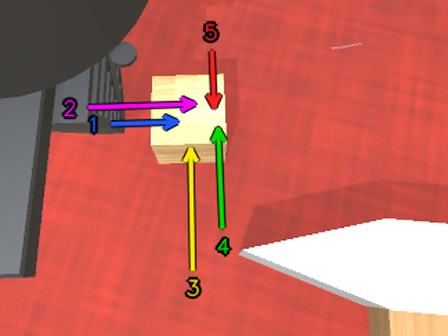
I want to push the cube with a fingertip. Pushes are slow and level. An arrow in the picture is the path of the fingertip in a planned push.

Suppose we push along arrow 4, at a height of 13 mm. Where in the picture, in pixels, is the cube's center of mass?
(189, 120)

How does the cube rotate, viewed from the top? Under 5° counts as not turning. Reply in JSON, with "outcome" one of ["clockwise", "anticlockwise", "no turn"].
{"outcome": "anticlockwise"}
